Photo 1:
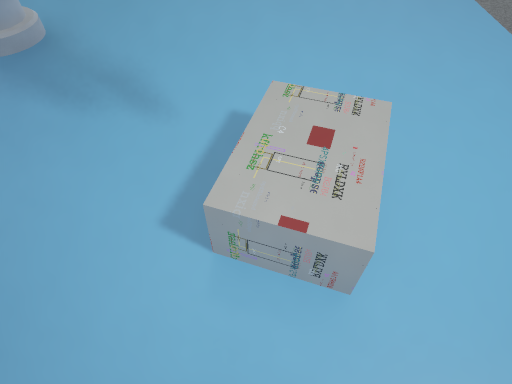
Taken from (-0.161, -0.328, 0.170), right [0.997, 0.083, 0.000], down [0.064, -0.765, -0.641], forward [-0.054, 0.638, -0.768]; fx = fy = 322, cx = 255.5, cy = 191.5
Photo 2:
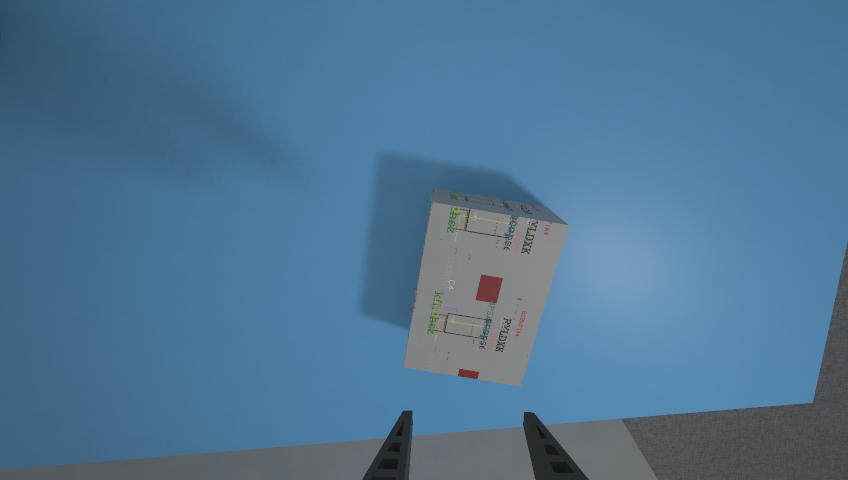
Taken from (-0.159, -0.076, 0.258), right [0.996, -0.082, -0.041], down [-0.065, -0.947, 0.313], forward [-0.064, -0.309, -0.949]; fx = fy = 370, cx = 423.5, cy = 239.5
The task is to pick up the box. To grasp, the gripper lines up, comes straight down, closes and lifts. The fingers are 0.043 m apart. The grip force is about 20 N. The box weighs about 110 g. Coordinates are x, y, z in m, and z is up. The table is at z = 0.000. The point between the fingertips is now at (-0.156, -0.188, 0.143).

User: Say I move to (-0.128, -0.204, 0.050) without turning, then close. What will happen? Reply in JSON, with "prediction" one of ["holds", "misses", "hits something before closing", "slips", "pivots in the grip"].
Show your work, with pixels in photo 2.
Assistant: Open fingertips: (469, 325) and (537, 325)
Their height above the table: 0.050 m
Way in: clear.
Between the pads: nothing. They close 0.003 m short of it.
Answer: {"prediction": "misses"}
